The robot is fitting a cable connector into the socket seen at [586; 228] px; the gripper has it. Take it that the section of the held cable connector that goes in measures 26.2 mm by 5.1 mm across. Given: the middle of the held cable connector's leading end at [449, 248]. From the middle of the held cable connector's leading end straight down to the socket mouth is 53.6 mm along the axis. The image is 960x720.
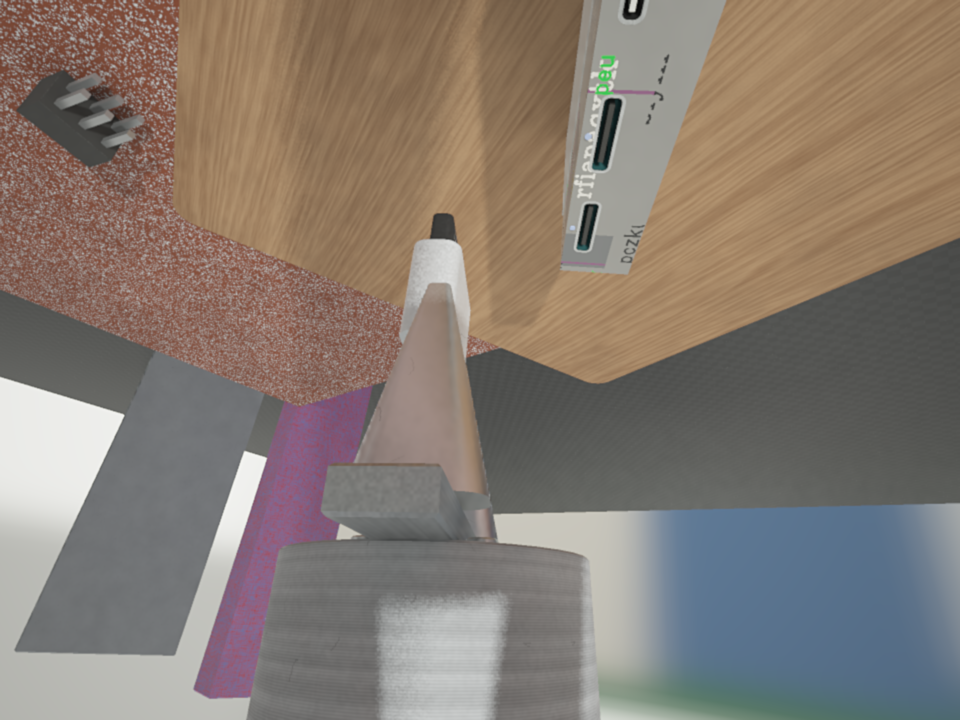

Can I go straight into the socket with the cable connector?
Not yet. Tilt the cable connector's back end 2.6° left, pivoting on its leading end. Shift the cable connector 42 mm right and 48 mm to the far side. Then push it straight in.
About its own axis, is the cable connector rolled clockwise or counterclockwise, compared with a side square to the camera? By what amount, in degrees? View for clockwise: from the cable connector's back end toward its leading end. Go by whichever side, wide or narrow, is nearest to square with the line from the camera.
counterclockwise, 11.3°
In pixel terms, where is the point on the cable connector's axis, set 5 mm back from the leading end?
[447, 263]
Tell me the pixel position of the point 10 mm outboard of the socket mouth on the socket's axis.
[586, 248]
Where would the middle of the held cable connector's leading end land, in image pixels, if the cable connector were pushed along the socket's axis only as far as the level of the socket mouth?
[474, 111]
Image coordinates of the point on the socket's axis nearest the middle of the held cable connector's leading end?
[583, 349]
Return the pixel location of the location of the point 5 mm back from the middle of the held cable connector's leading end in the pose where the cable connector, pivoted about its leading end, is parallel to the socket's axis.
[446, 263]
